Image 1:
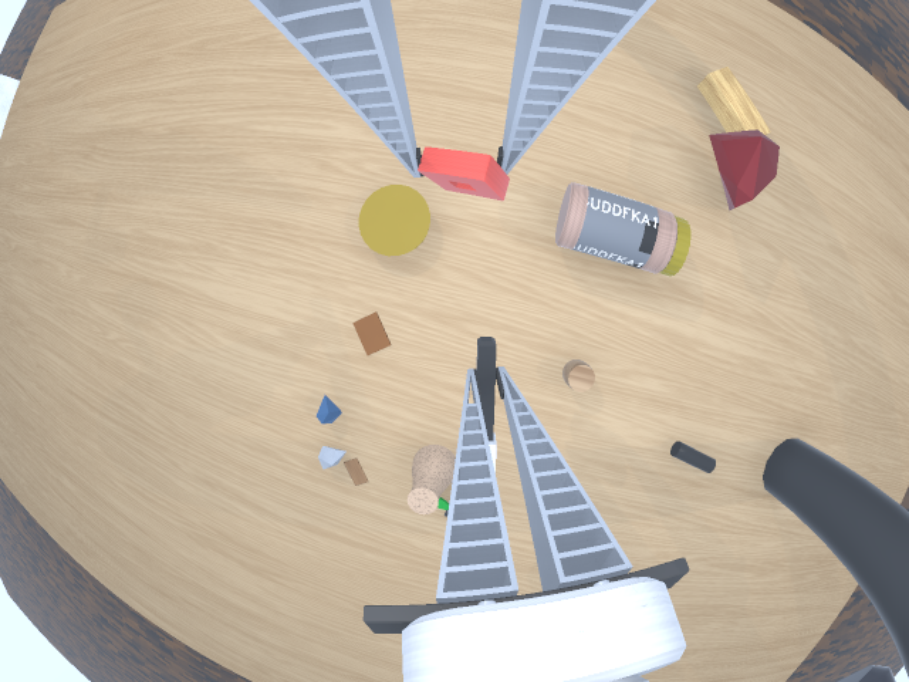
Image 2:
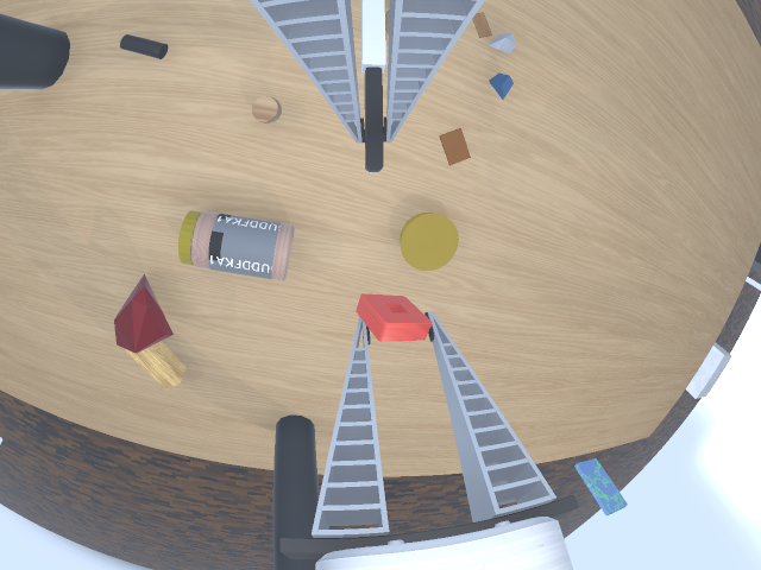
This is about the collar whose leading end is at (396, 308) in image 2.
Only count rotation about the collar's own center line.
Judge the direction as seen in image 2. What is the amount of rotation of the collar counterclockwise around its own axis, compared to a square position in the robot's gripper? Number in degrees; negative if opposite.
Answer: 22.1

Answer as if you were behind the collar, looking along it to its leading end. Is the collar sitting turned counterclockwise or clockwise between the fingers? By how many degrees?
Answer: Clockwise, 22.1 degrees

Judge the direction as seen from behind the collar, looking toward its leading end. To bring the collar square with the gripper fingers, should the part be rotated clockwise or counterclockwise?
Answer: Counterclockwise

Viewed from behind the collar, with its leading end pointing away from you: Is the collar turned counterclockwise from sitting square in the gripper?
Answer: No
